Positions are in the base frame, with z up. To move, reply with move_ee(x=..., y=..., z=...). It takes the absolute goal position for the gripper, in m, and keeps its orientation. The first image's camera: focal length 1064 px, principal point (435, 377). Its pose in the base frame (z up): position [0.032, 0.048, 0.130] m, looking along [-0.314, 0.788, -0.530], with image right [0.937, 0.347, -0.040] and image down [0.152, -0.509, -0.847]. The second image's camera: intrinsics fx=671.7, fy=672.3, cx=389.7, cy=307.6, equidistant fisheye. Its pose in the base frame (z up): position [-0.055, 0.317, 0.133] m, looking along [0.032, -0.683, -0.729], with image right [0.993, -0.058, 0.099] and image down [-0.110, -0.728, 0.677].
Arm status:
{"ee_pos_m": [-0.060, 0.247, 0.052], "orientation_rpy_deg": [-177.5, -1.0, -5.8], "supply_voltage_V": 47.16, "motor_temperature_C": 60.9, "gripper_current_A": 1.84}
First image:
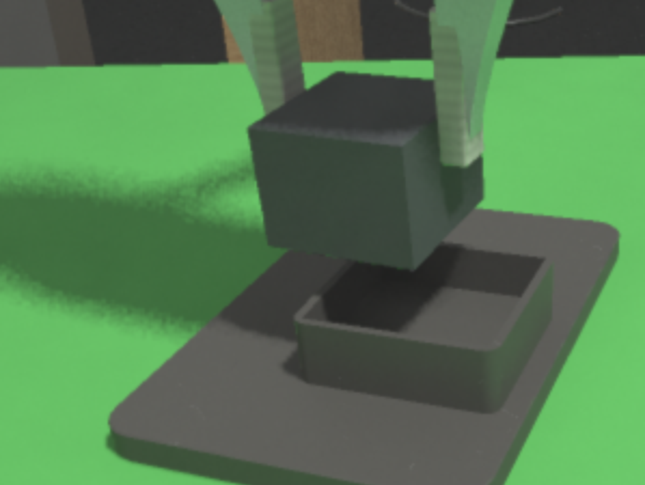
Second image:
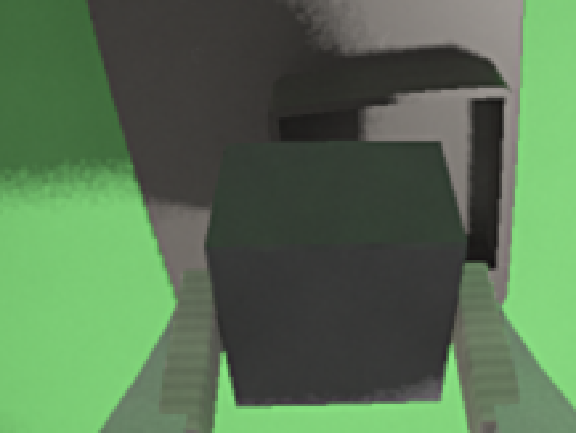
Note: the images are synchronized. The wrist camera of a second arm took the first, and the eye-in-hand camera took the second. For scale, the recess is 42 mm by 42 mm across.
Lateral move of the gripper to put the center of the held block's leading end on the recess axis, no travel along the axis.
move_ee(x=-0.047, y=0.243, z=0.052)
